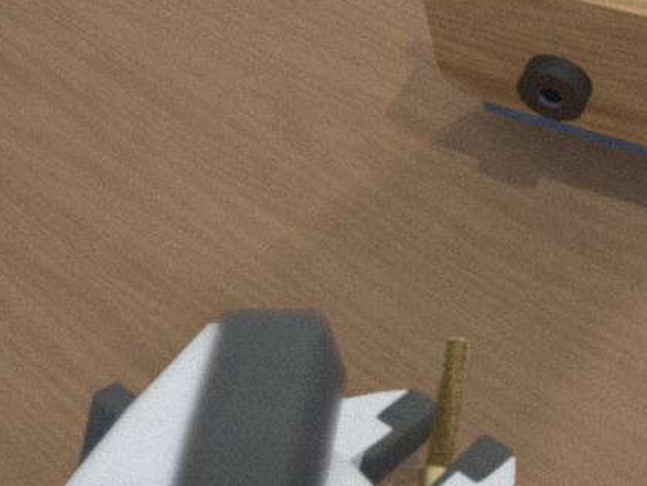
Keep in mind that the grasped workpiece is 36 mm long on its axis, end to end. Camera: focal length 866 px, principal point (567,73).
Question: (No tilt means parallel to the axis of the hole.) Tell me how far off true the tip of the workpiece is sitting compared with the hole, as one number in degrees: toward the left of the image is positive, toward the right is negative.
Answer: 15°

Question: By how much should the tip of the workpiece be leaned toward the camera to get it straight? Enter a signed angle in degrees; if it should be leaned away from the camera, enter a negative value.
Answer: 10°

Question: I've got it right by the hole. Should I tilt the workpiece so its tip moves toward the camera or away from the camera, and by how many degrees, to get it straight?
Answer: Tip toward the camera, 10°

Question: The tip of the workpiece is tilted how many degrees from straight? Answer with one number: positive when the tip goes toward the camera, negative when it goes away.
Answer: -10°

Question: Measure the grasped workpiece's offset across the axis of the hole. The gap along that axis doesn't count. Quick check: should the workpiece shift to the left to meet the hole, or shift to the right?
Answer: It should shift to the left.

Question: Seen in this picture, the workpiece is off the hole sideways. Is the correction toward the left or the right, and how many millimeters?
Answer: Toward the left, 6.1 mm

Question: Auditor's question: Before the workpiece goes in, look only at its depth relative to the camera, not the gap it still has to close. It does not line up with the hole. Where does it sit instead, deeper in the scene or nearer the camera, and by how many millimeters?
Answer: Deeper in the scene, 1.8 mm

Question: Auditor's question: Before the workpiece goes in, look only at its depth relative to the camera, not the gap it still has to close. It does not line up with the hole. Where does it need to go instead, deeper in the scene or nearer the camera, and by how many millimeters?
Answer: Nearer the camera, 1.8 mm

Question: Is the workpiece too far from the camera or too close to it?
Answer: Too far from the camera, by 1.8 mm.
